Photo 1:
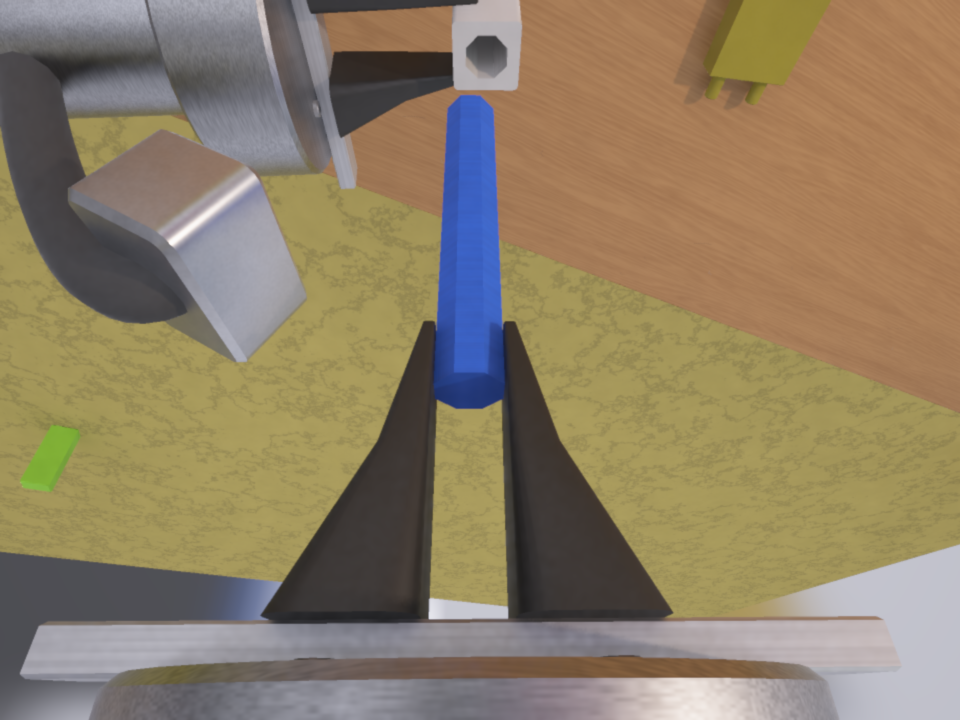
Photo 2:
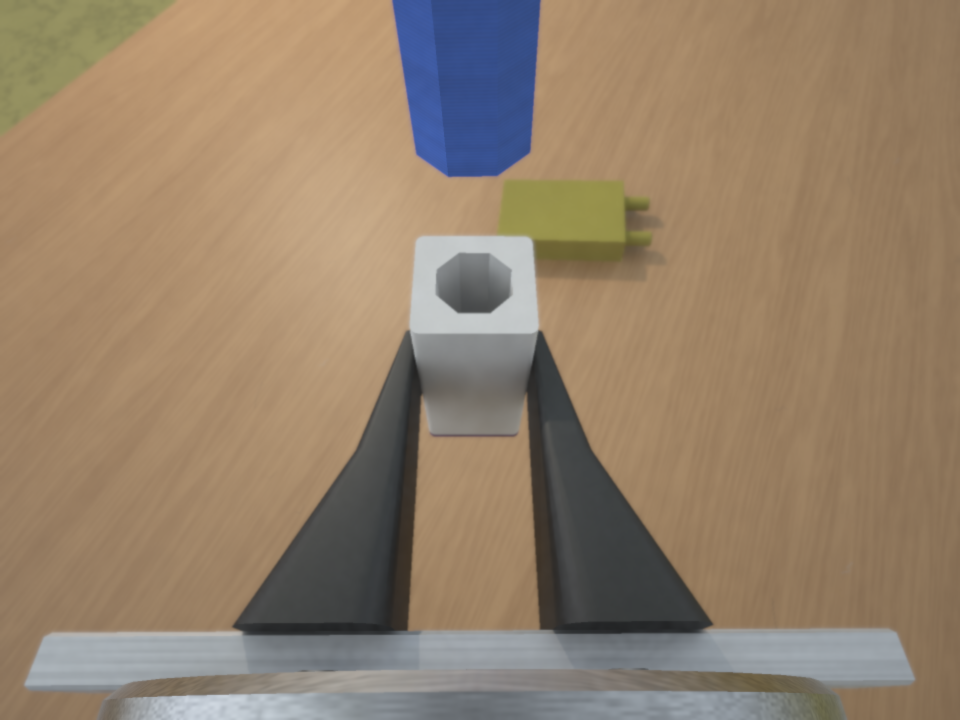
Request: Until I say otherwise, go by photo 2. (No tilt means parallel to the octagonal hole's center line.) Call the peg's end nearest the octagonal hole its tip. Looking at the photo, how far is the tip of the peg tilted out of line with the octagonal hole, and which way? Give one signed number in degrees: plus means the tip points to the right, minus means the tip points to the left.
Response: 2°

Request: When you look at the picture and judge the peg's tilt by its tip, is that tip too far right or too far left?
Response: The tip is too far right.

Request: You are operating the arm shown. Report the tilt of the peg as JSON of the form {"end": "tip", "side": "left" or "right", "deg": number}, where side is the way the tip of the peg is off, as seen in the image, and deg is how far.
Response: {"end": "tip", "side": "right", "deg": 2}

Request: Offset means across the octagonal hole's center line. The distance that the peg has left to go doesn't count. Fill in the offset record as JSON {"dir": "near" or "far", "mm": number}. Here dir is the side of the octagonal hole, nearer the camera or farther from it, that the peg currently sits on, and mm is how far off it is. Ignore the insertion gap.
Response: {"dir": "near", "mm": 4.5}
